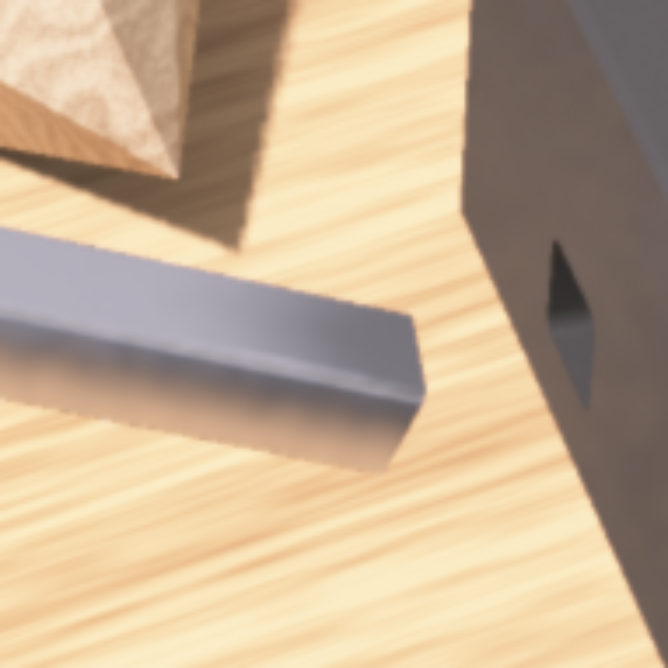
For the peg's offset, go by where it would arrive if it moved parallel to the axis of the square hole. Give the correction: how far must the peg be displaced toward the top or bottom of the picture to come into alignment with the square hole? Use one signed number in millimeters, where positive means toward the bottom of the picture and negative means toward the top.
-2.9 mm

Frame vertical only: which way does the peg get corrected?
Toward the top

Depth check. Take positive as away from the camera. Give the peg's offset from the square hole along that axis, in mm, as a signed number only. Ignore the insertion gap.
-2.2

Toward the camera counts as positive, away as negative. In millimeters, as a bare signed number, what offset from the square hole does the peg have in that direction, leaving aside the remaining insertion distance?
2.2

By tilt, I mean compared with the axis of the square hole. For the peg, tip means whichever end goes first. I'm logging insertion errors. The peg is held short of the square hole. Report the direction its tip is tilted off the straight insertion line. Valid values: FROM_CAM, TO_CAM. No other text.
FROM_CAM

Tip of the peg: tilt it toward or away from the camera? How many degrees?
Toward, 10°

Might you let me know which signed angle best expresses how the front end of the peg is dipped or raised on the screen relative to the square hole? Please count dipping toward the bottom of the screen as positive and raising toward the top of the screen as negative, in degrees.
+21°
